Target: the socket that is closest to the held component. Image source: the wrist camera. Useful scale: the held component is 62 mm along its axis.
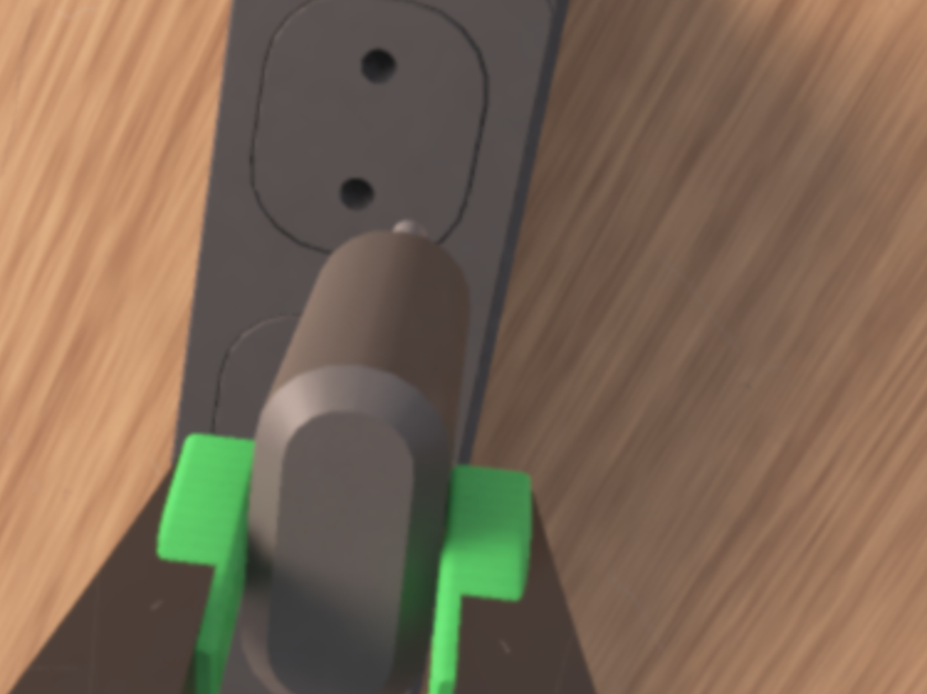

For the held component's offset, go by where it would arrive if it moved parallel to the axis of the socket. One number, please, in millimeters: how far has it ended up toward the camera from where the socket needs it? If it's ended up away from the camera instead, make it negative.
-10.3 mm
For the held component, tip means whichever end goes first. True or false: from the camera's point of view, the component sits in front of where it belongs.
False
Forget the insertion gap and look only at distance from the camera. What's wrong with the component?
Too far from the camera.
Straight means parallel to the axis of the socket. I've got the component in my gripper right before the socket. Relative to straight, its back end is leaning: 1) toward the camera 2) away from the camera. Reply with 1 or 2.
1
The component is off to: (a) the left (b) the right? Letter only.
b
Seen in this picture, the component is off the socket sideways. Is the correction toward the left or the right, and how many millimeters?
Toward the left, 10.5 mm
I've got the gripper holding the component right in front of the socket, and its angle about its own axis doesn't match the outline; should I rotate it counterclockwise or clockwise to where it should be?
Rotate it 4° clockwise.
